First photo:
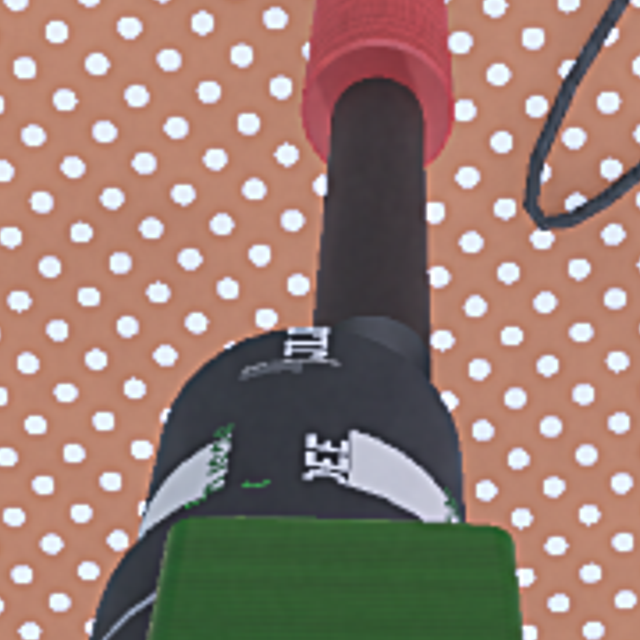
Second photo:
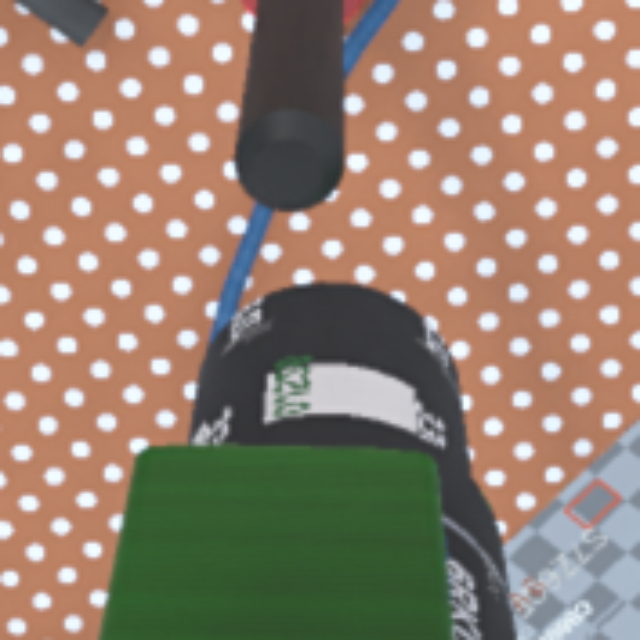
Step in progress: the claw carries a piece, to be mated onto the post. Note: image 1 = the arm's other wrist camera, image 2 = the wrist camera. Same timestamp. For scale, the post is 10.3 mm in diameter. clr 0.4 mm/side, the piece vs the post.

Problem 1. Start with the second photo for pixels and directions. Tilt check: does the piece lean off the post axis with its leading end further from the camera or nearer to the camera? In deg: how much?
0.0°
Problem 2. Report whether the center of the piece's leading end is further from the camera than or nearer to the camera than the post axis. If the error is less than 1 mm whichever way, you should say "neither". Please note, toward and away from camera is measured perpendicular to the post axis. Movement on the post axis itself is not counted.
further
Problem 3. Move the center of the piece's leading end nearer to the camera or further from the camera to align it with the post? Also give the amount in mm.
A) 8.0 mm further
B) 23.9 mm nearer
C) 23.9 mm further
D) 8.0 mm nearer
D
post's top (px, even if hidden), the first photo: (370, 383)
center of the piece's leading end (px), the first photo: (310, 461)
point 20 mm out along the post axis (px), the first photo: (366, 521)
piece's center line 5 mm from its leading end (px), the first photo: (306, 502)
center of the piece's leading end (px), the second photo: (328, 398)
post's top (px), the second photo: (289, 170)
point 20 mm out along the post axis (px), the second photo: (282, 271)
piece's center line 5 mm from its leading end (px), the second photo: (328, 433)
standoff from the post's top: 25.4 mm
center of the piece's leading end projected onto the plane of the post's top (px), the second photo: (329, 251)
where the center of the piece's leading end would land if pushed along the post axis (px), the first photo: (324, 293)
